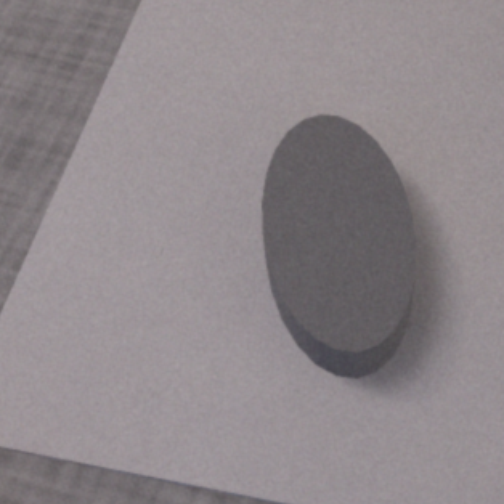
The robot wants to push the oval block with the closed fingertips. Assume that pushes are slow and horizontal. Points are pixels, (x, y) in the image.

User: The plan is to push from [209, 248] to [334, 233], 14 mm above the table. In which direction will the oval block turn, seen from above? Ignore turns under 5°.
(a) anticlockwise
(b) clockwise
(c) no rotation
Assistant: c
